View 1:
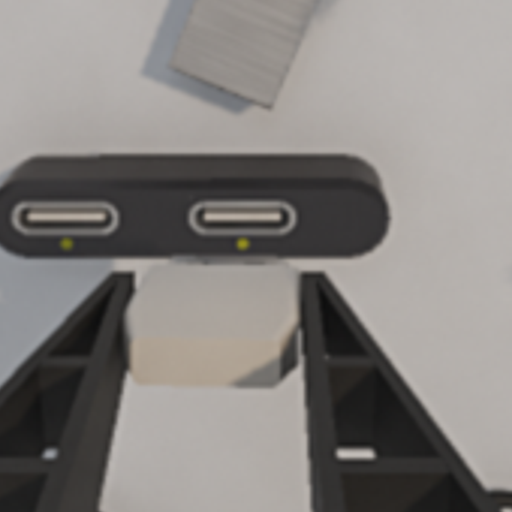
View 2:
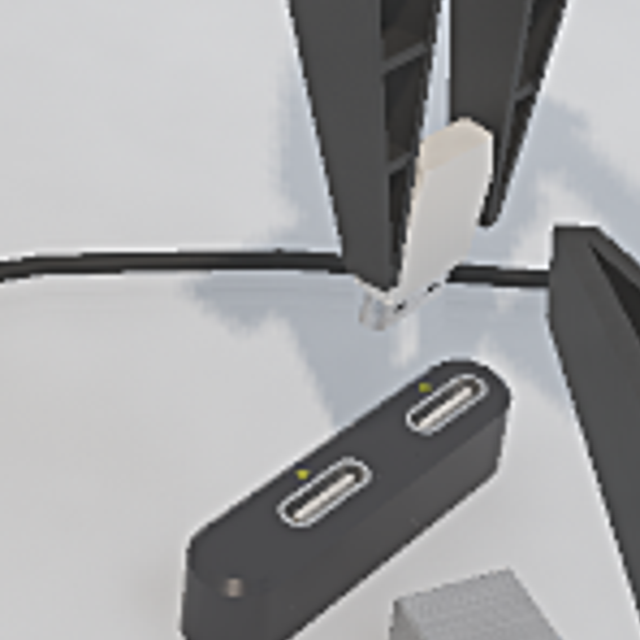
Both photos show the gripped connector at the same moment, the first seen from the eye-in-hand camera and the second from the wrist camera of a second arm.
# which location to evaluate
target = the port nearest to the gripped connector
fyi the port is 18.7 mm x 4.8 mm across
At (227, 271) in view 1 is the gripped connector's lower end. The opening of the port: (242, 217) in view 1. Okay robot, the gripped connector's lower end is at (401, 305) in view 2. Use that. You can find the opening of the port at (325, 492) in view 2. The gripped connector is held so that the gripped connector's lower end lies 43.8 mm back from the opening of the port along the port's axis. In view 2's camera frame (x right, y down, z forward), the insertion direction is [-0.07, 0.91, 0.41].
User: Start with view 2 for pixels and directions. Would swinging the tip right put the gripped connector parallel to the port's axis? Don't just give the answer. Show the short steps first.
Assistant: Tip at (401, 305)
30 mm back along its center line: (445, 146)
If it were straight, that would be at (426, 138)
The difference has a component of 19.8 px right
At about 6.88 px/mm, that's 19.8 / 6.88 = 2.9 mm
Its rear end leans asin(2.9 / 30) = 6° that way, so its tip points left
So: yes
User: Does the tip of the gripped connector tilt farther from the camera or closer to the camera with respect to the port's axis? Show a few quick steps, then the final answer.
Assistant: If it were straight, the gripped connector would be seen about 54° from end-on
It's seen about 52° from end-on
Its rear end leans 54 - 52 = 2° closer to the camera, so its tip points farther from the camera
So: farther
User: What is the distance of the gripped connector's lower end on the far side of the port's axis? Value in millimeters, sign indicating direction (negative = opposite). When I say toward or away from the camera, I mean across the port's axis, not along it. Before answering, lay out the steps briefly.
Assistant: View 2: tip at (401, 305), port at (325, 492)
View 1: tip at (227, 271), port at (242, 217)
Let g be the gap along the axis, d the offset away from view 2's camera, and s the offset to the right in view 2
s ≈ 7.8 mm
In view 2 it looks 29.0 mm out along the axis: 0.74 g + 0.67 d - 0.01 s = 29.0
In view 1 it looks -1.3 mm across the axis (right is positive): -0.76 d - 0.65 s = -1.3
Solving: g = 43.8 mm, d = -5.0 mm
So: -5.0
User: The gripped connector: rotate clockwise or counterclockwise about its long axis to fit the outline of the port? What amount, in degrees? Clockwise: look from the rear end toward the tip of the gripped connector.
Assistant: 1 degree counterclockwise
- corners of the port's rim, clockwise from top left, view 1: (194, 206), (290, 206), (290, 229), (194, 229)
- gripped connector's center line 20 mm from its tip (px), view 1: (214, 326)
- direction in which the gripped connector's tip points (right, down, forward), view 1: [0.04, -0.16, 0.99]
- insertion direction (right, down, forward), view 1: [0.02, -0.26, 0.97]
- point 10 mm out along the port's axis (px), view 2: (331, 445)
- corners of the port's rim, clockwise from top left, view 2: (278, 510), (349, 459), (370, 474), (300, 526)
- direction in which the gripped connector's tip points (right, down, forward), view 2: [-0.16, 0.88, 0.46]
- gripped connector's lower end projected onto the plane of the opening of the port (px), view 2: (368, 522)
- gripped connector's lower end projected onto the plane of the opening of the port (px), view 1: (240, 172)
